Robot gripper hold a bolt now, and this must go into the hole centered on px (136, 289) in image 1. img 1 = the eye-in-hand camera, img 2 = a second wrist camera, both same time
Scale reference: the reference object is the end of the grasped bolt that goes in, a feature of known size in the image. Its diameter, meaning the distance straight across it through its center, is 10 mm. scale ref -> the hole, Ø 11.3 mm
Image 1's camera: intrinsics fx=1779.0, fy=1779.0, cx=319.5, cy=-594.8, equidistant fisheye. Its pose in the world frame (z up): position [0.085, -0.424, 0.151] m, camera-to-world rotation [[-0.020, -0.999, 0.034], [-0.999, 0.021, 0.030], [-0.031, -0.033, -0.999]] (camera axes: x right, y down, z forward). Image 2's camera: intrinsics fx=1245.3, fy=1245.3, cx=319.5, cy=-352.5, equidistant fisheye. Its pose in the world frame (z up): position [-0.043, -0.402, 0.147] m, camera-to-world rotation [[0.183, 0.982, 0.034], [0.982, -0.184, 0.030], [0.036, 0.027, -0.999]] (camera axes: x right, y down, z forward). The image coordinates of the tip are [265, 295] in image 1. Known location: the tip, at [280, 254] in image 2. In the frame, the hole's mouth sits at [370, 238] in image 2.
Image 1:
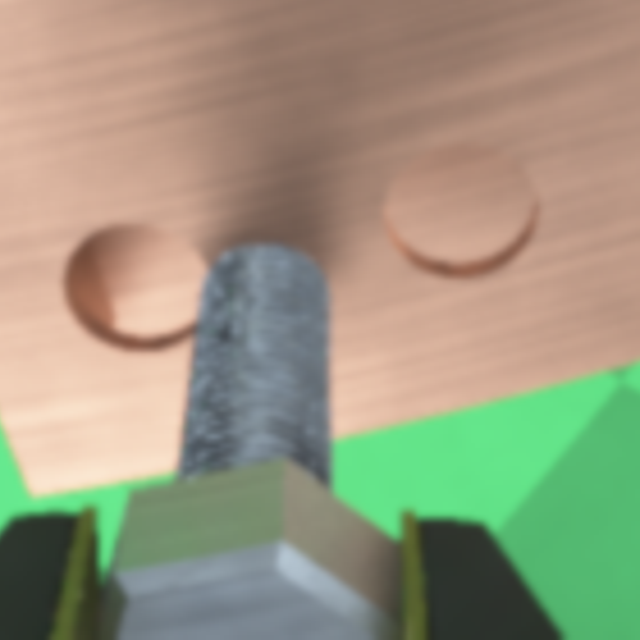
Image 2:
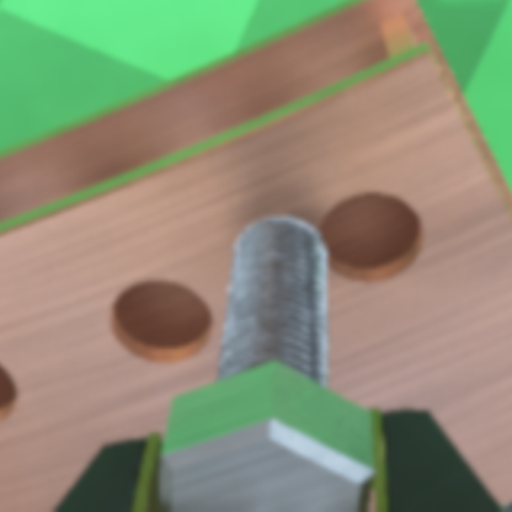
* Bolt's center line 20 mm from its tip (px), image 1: [256, 437]
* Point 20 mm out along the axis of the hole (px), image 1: [98, 419]
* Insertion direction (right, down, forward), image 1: [0.03, 0.03, 1.00]
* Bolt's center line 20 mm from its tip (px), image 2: [274, 351]
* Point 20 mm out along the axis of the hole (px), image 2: [386, 338]
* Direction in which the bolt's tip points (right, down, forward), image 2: [0.00, 0.00, 1.00]
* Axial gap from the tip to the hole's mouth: 0.4 mm
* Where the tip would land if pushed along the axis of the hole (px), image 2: [280, 252]
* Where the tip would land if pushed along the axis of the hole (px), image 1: [265, 293]
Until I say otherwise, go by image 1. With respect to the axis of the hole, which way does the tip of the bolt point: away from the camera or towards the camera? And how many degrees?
1° towards
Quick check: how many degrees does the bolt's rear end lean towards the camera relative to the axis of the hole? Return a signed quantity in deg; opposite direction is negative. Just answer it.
-1
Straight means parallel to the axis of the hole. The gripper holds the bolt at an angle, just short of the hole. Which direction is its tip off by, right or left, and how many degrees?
Left, 2 degrees
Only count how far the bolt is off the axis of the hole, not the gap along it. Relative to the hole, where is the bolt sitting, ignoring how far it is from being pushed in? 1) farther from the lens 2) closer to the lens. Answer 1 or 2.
2
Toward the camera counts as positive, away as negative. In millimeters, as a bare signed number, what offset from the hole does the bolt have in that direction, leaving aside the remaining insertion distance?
2.0
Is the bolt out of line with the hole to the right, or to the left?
right
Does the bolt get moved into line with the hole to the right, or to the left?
left
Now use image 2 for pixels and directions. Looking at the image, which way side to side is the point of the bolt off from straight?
Right
